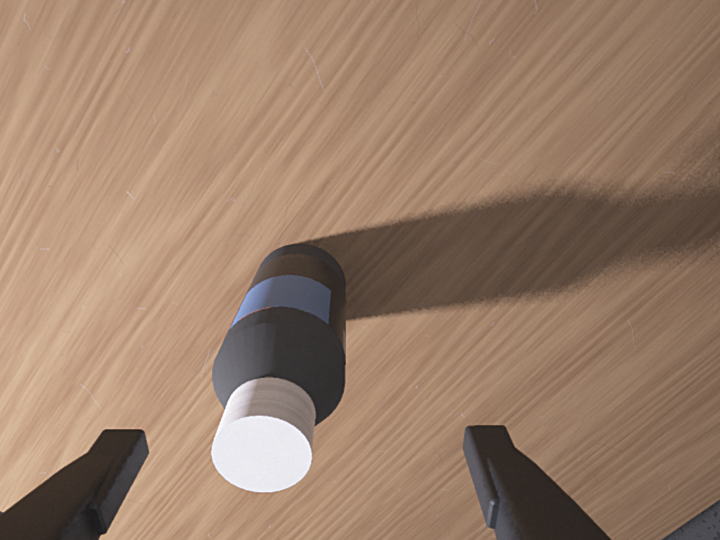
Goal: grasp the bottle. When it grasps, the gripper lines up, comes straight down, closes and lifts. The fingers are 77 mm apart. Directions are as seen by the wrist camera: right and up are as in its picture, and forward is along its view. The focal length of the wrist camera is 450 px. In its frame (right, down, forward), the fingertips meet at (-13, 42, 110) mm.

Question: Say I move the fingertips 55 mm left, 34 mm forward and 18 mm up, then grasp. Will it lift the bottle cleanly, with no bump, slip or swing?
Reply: No.

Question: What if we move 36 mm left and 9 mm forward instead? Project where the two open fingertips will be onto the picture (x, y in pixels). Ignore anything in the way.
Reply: (27, 428) and (320, 425)

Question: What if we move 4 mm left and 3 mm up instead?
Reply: (129, 429) and (445, 426)

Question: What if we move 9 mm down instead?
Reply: (148, 476) and (463, 472)
